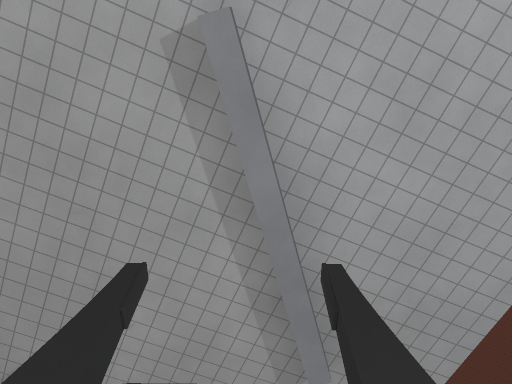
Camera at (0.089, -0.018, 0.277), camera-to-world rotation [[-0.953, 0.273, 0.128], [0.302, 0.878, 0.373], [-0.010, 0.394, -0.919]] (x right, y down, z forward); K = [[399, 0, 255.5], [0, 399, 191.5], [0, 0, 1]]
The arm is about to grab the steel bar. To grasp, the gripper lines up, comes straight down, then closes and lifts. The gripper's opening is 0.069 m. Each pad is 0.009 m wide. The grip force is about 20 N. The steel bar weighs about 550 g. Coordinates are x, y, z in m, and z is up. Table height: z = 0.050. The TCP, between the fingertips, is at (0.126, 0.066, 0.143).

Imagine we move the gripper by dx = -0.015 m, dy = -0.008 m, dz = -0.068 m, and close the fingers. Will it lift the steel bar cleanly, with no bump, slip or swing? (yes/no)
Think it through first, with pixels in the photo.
Open fingertips: (200, 180) and (327, 180)
Their height above the table: 0.026 m
Way in: clear.
Between the pads: nothing. They close 0.008 m short of it.
Answer: no
